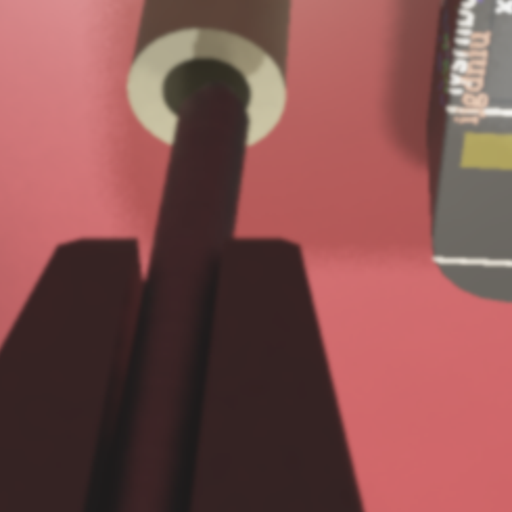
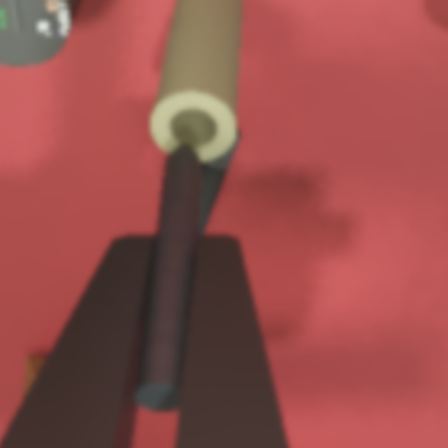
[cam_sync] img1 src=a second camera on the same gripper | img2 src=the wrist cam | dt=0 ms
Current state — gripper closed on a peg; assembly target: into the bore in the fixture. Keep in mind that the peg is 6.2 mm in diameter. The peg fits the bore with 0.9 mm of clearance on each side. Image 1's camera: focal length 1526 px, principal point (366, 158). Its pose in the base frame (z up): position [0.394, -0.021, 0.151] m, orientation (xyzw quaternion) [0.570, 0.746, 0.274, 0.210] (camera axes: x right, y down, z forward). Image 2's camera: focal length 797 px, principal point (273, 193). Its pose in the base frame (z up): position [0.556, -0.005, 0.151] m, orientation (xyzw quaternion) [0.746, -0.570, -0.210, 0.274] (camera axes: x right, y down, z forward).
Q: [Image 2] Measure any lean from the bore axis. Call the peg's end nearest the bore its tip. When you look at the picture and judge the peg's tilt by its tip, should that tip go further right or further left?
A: The tip should go further right.
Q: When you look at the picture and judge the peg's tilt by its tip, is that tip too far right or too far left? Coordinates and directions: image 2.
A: The tip is too far left.
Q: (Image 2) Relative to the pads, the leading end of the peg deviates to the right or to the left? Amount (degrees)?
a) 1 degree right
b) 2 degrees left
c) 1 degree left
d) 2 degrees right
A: b
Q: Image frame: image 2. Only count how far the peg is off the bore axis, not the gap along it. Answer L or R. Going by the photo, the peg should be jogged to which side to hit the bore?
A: R
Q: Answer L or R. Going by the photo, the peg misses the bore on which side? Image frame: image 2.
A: L
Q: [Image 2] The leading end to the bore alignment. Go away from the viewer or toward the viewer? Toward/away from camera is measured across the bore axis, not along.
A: Toward
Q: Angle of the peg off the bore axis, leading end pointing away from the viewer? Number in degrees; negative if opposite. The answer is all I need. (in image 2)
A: -1
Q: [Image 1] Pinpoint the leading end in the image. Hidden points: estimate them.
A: (218, 93)
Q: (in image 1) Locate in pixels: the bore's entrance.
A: (206, 93)
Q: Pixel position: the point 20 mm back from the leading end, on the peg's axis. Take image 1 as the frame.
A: (191, 251)
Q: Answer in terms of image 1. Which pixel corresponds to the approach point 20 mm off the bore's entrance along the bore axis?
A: (186, 249)
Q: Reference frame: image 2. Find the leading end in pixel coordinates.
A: (184, 149)
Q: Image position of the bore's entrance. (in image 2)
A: (193, 127)
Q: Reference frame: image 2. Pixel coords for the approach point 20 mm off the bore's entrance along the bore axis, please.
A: (183, 208)
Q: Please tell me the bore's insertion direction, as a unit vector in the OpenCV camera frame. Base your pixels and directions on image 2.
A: [0.00, -0.65, 0.76]
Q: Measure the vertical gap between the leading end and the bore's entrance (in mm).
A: 2.9
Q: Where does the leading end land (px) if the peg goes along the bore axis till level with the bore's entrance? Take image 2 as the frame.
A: (186, 139)
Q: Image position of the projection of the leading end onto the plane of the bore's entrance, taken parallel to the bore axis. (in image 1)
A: (220, 72)
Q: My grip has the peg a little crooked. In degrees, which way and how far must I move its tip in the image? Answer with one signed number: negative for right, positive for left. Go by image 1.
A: 2°
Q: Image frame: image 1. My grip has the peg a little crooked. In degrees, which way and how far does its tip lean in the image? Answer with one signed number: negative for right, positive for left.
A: -2°
